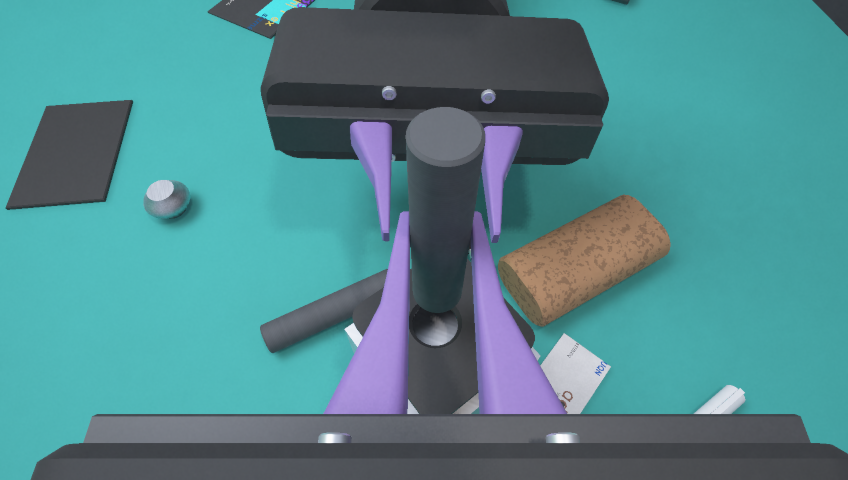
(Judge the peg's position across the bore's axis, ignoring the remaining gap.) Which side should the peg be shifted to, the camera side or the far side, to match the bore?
The camera side, 2.0 mm.
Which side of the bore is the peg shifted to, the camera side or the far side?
The far side, 2.0 mm.
